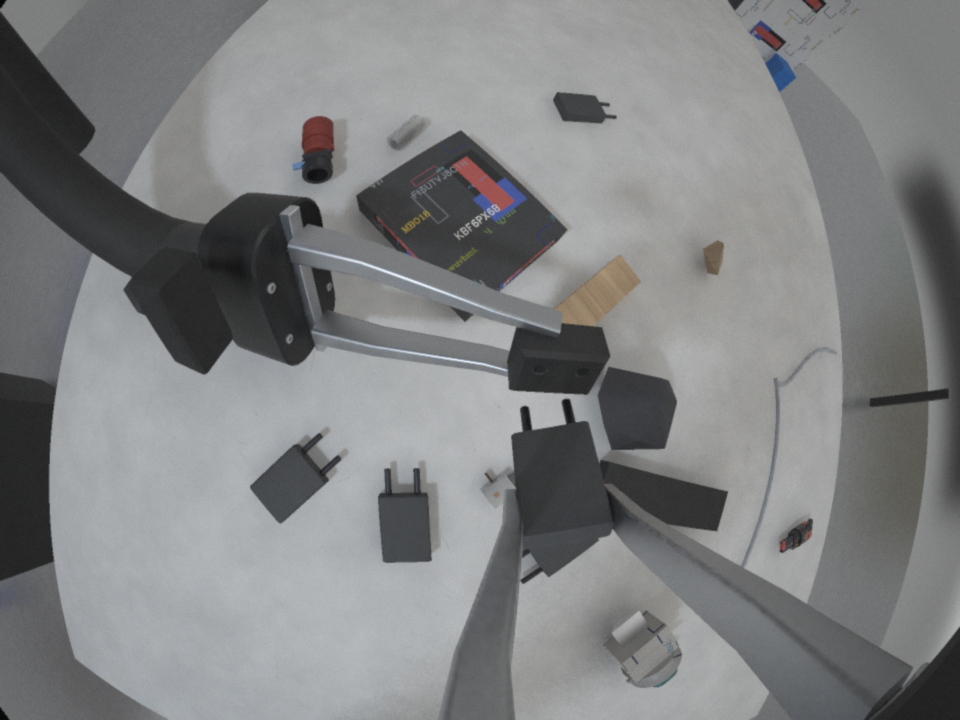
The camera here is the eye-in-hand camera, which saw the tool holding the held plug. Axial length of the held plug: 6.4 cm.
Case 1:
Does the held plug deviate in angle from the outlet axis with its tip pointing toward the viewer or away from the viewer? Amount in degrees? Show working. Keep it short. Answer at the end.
If it were straight, the held plug would be seen about 58° from end-on
It's seen about 50° from end-on
Its rear end leans 58 - 50 = 8° toward the viewer, so its tip points away from the viewer
=> away, 8°

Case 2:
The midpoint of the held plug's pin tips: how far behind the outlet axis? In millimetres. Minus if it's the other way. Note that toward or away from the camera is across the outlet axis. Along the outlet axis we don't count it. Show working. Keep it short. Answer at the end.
Tip at (545, 404), outlet at (562, 371)
Gap along the axis ≈ 3.9 mm
Pushed straight in, it lands at (544, 397)
Its miss has a component of 22.9 px away from the viewer
Scale that way ≈ 1.29 px/mm
Offset = 22.9 / 1.29 = 17.8 mm
=> +17.8

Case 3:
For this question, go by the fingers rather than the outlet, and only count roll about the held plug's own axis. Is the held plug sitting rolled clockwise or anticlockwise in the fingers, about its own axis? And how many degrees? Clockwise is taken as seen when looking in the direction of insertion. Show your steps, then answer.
Across its tip, its midline runs from (519, 408) to (570, 399)
Square in the fingers, that would run from (519, 405) to (569, 403)
So it's rolled about 12° anticlockwise
=> anticlockwise, 12°

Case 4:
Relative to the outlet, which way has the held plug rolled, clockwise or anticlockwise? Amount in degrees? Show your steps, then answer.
Across its tip, its midline runs from (519, 408) to (570, 399)
Matched to the outlet, that would run from (520, 403) to (569, 405)
So it's rolled about 19° anticlockwise
=> anticlockwise, 19°

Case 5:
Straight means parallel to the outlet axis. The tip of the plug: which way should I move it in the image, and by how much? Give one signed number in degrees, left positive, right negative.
-3°
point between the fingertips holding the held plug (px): (559, 502)
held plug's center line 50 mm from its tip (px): (562, 504)
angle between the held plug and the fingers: 42°
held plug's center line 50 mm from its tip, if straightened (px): (556, 512)
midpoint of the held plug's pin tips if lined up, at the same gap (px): (563, 378)
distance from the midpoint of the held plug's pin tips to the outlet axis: 20.1 mm
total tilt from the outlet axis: 9°
